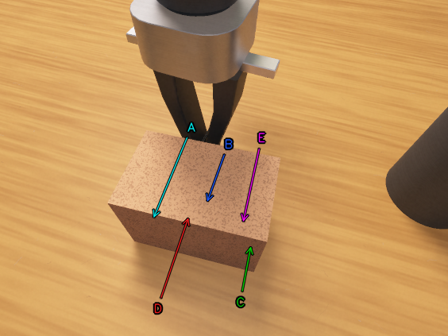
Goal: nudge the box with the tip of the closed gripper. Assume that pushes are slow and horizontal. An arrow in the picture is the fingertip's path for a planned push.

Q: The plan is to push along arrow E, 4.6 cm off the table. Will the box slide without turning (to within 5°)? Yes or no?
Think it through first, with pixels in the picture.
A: The push goes from (259, 148) to (243, 220).
In the picture, it goes mostly down.
The center of mass is at (201, 203). Projected to the push's height, it's at (200, 194).
The push's line passes right of the center of mass.
Pushing down, right of the center of mass, turns it clockwise.
Answer: No
